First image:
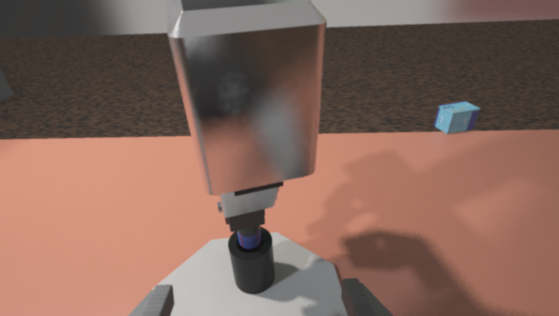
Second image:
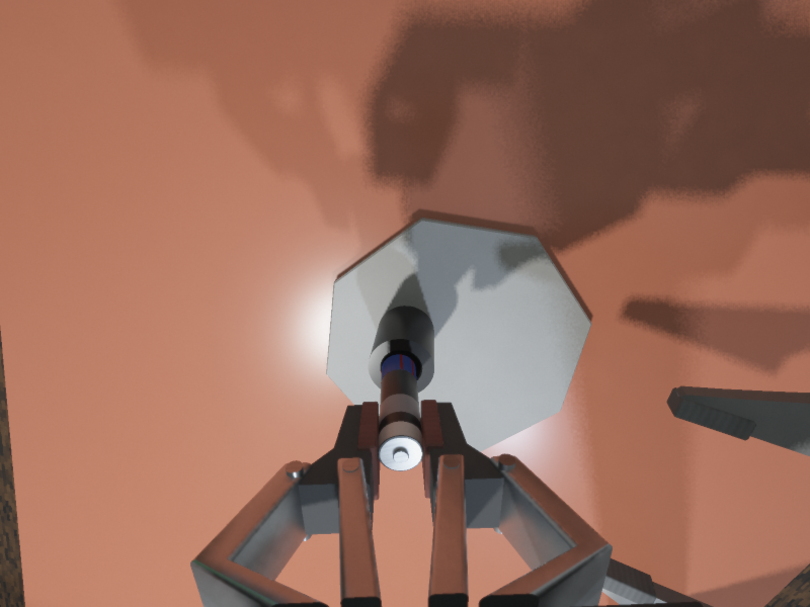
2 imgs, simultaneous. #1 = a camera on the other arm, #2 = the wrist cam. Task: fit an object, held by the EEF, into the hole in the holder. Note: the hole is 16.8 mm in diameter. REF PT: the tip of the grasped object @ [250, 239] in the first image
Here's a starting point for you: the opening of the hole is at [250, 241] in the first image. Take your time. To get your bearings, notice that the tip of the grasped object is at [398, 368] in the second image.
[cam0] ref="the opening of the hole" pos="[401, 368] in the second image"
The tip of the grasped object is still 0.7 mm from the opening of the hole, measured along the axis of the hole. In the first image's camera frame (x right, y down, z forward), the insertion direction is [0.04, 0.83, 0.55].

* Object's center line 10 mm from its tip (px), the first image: [248, 229]
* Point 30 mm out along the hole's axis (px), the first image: [245, 206]
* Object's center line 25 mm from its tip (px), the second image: [399, 405]
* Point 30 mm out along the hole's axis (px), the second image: [395, 413]
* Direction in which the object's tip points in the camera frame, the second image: [-0.03, -0.38, 0.92]
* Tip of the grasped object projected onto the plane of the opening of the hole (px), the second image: [398, 368]
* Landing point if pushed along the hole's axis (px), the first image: [250, 240]
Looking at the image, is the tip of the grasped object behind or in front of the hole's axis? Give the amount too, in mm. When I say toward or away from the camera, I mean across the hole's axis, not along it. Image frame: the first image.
Behind, 1.1 mm
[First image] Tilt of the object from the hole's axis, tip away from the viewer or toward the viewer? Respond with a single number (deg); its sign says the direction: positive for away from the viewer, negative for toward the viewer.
5
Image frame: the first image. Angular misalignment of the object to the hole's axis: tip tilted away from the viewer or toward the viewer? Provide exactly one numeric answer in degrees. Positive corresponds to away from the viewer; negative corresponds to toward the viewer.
5
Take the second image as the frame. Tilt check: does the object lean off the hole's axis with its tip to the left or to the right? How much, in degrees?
Left, 5°
